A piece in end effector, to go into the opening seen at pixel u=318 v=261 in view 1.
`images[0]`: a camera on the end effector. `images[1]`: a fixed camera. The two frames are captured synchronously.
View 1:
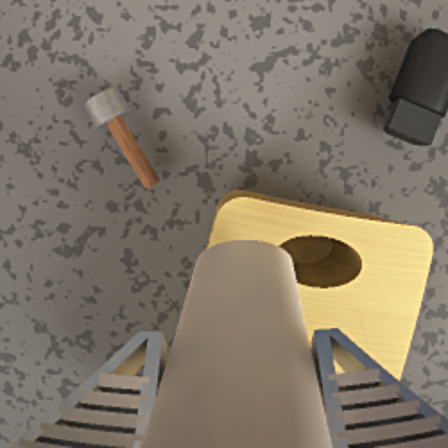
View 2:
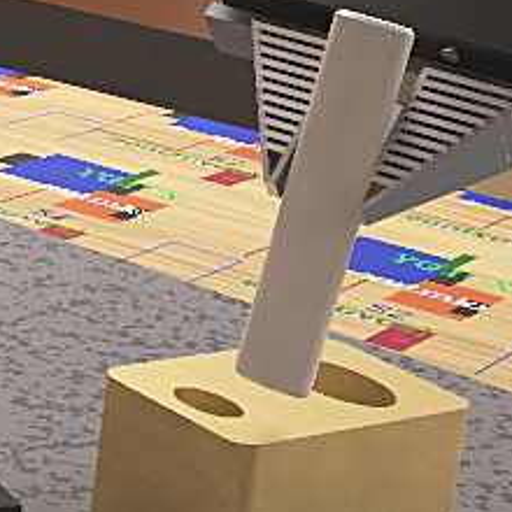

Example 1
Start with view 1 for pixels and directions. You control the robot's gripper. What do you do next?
Swing the piece's tail end 2.8° right and 10.5° up in the image, pivoting on its tip. Turn it 14.7° clockwise, as seen from its tail end. Shift the piece 20.5 mm right and 2.6 mm down in the image. Then push it straight in.
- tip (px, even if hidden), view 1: [244, 263]
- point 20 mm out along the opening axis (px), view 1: [332, 275]
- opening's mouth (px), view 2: [208, 402]
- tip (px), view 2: [270, 384]
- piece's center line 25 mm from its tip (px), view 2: [295, 297]
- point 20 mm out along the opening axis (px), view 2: [217, 334]
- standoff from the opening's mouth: 12.2 mm
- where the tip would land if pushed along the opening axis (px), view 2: [264, 427]
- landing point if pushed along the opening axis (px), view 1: [242, 255]
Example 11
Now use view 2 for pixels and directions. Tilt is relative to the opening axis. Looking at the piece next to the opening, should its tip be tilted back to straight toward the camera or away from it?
Its tip should be tilted back away from the camera.
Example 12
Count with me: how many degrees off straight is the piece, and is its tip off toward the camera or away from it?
7.5 degrees, toward the camera.
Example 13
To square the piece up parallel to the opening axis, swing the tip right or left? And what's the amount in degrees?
right, 7.9°
